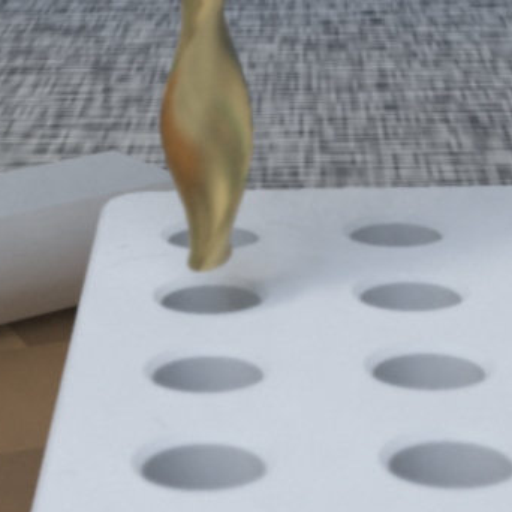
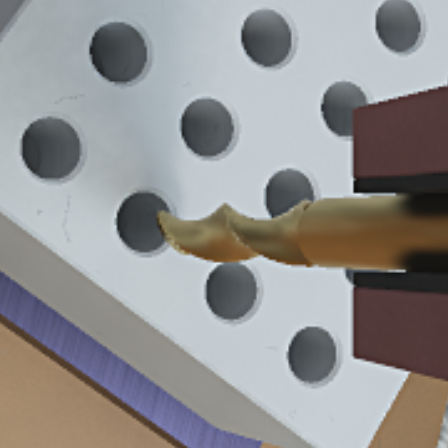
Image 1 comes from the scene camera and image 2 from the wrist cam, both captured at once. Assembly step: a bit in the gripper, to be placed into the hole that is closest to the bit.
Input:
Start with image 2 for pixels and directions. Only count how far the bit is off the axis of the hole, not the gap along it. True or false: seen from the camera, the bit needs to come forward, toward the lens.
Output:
True

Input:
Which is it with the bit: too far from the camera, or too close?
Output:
Too far from the camera, 3.0 mm.

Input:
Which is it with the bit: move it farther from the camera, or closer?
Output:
Move it closer to the camera, 3.0 mm.

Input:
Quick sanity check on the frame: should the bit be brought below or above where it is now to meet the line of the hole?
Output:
Above

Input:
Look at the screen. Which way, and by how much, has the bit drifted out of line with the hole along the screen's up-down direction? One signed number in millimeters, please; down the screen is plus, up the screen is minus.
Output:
+2.2 mm
